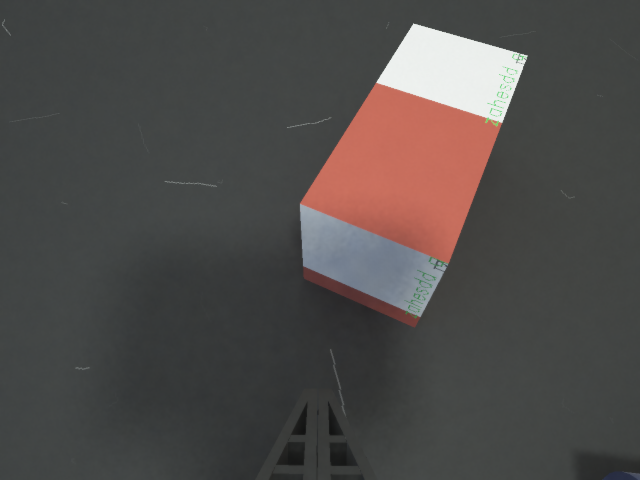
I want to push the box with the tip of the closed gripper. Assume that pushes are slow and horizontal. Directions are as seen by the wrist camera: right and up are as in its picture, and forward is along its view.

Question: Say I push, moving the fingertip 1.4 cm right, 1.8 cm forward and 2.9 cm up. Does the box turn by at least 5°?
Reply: No.
